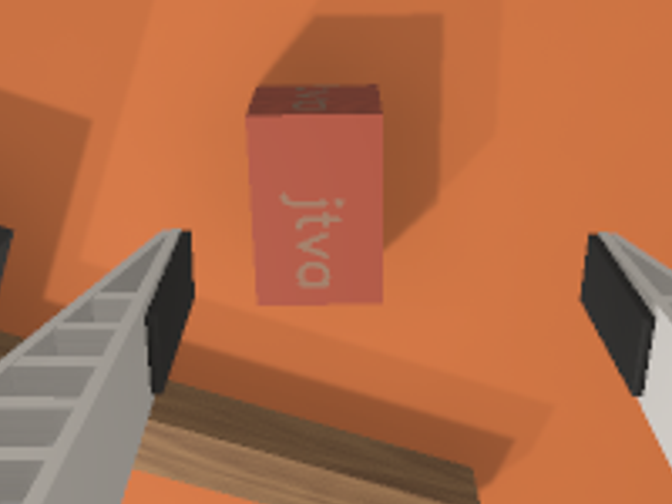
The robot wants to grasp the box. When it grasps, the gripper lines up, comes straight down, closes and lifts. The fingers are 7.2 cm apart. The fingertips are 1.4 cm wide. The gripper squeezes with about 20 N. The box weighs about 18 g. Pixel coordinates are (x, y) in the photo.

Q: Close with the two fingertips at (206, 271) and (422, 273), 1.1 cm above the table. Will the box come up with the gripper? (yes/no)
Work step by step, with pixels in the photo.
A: Way in: clear.
The fingers overlap it by 1.9 cm from their tips.
Width at the pads: 3.8 cm
Once gripped, the pads press on it head-on.
Weight: about 18 g
Center of mass: (318, 193), 2.9 cm horizontally from the middle of where it's gripped
The pads can hold that.
Answer: yes
